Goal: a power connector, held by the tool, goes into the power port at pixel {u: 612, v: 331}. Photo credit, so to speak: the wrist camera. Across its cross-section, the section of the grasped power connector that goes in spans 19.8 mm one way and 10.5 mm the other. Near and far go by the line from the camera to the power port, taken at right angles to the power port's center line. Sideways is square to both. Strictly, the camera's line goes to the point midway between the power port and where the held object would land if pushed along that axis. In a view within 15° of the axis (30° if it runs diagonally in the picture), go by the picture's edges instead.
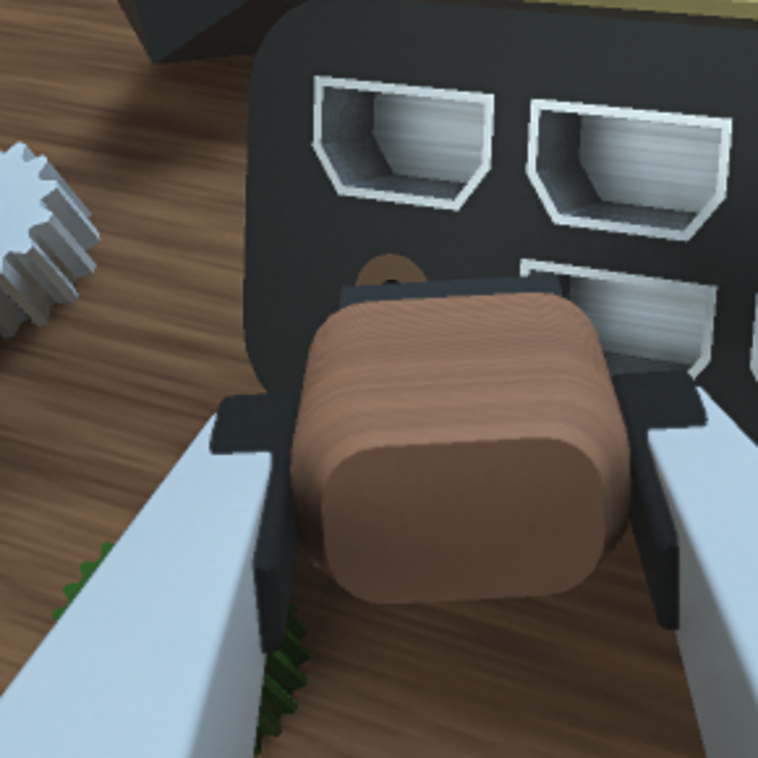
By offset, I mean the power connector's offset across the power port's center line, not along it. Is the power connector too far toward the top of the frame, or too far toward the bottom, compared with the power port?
Too far toward the top
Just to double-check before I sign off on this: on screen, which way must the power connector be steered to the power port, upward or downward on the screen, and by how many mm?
Downward, 6.8 mm
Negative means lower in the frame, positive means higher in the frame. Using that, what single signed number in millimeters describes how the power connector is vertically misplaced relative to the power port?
+6.8 mm
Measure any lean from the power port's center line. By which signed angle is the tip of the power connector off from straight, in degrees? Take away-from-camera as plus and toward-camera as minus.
+21°
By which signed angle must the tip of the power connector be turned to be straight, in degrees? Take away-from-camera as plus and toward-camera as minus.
-21°
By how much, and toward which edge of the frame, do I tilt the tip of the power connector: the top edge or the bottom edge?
18° toward the bottom edge
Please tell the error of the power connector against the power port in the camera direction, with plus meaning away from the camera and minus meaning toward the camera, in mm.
+1.0 mm
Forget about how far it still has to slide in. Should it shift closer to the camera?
Yes
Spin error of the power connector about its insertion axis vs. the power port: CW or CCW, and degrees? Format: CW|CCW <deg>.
CCW 5
